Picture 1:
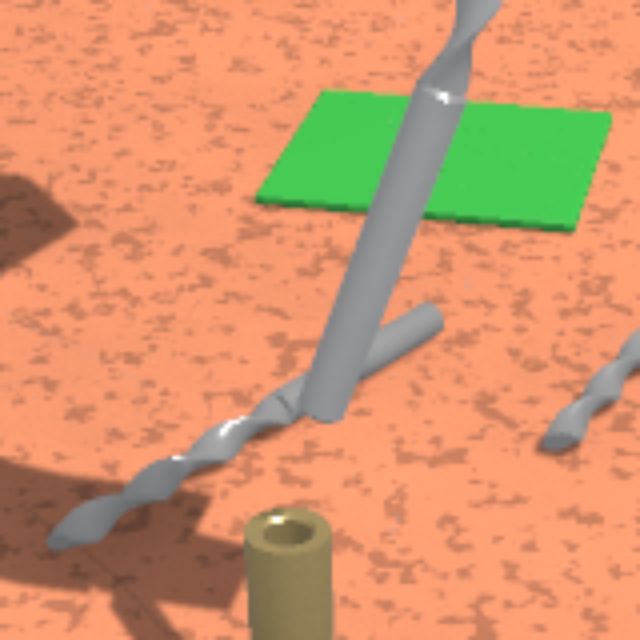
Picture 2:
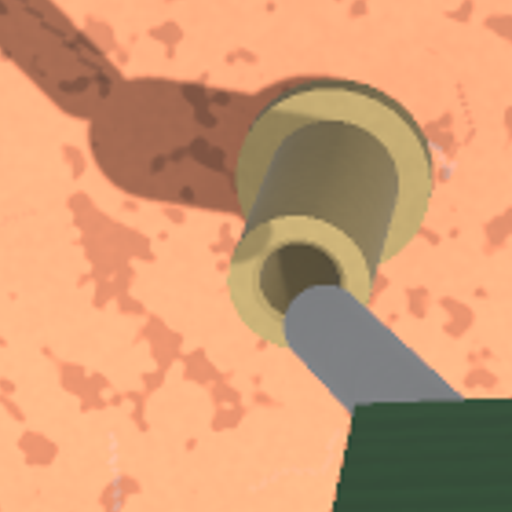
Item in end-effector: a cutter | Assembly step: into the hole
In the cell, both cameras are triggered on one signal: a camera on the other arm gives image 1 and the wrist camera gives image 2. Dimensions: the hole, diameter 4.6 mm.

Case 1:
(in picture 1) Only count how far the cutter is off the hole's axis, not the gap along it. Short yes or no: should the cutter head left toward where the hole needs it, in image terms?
Yes
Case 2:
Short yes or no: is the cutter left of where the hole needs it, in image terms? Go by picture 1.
No
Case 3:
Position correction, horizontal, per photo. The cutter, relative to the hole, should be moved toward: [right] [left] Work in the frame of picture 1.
Left
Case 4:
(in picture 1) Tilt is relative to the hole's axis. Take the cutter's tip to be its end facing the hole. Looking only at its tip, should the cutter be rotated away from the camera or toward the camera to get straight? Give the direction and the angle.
Away from the camera, 2°
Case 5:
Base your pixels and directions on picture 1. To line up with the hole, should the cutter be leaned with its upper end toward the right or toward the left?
Its upper end should be leaned toward the left.
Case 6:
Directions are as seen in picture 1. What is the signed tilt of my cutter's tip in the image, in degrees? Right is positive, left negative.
-21°
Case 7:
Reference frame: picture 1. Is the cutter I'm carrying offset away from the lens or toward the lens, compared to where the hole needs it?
It's offset away from the lens.
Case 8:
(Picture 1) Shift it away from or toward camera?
Toward
